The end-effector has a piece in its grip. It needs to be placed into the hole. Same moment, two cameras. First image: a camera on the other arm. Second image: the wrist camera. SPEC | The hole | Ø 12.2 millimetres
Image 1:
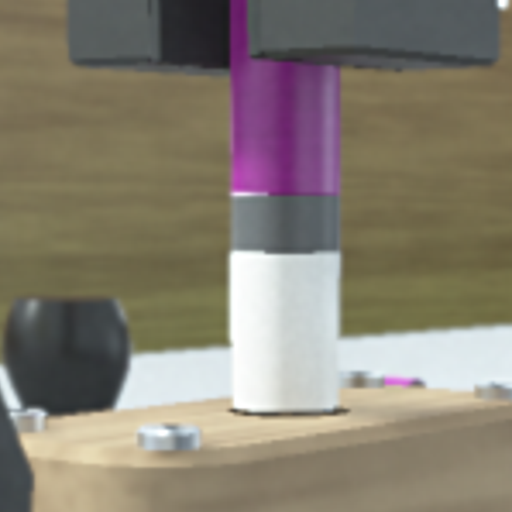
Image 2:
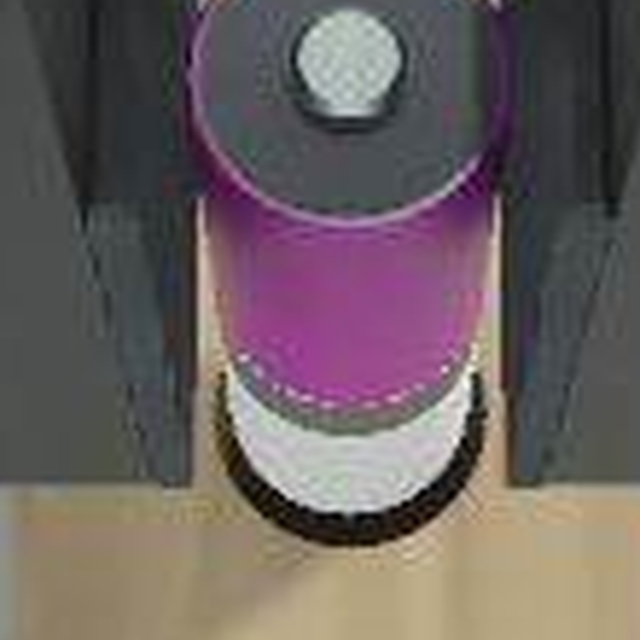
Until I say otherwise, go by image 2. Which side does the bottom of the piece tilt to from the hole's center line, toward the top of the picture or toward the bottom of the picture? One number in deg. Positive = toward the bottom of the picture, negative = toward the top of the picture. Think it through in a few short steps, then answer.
Bottom at [349, 398]
30 mm back along its center line: [349, 201]
If it were straight, that would be at [349, 204]
The difference has a component of 2.8 px toward the top of the picture
At about 26.86 px/mm, that's 2.8 / 26.86 = 0.1 mm
Its tail end leans asin(0.1 / 30) = 0° that way
So: 0

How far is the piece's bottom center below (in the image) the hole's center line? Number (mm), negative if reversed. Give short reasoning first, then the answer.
Bottom at [349, 398], hole at [350, 412]
Gap along the axis ≈ 0.2 mm
Pushed straight in, it lands at [349, 399]
Its miss has a component of 12.9 px toward the top of the picture
Scale that way ≈ 22.01 px/mm
Offset = 12.9 / 22.01 = 0.6 mm
So: -0.6
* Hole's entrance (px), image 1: [289, 410]
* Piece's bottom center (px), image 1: [286, 409]
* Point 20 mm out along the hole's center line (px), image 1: [289, 205]
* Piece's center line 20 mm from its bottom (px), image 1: [285, 203]
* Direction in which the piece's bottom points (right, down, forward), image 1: [0.00, 0.97, 0.24]
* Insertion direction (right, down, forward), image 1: [-0.01, 0.97, 0.23]
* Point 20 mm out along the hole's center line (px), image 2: [350, 294]
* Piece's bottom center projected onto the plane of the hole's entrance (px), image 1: [286, 411]
